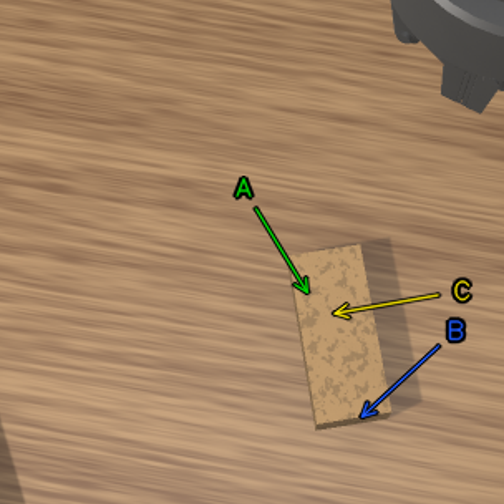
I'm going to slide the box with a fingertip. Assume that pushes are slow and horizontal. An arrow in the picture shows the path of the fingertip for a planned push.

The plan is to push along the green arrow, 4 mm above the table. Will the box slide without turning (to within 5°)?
Yes.
